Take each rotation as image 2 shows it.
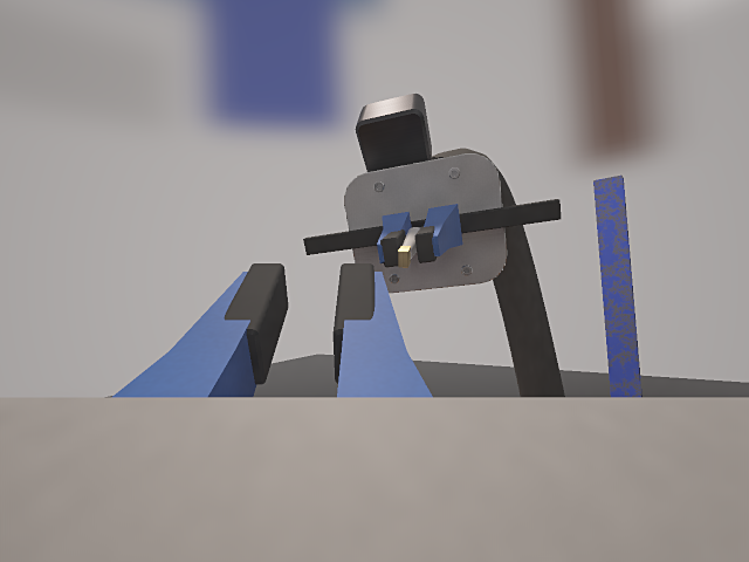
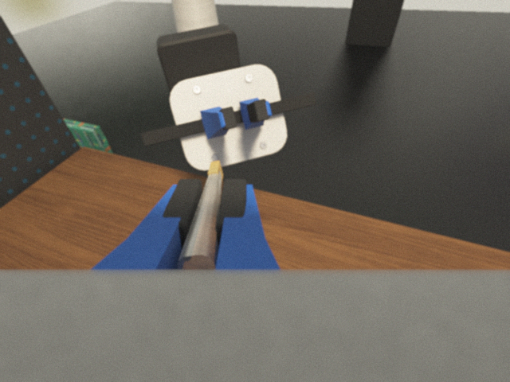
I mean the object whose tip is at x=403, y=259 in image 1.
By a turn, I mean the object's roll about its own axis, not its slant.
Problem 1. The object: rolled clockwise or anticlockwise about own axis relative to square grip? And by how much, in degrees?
9 deg anticlockwise
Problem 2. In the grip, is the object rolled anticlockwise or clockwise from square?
anticlockwise
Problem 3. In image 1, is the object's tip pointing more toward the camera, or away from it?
toward
